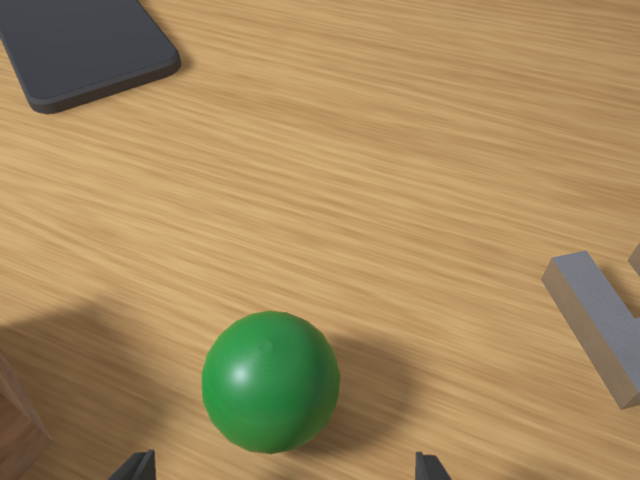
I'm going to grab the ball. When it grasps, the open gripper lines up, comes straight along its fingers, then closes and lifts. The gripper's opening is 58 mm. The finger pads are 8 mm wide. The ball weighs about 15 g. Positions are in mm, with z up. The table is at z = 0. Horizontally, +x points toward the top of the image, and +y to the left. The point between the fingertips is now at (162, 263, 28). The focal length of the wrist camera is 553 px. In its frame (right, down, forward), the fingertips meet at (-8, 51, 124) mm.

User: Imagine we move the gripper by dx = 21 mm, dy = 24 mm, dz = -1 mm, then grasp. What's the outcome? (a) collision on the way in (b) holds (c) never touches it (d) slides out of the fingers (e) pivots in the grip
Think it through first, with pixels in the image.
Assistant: Open fingertips: (77, 382) and (308, 383)
Their height above the table: 26 mm
Way in: a finger hits the ball at (308, 400).
Answer: a
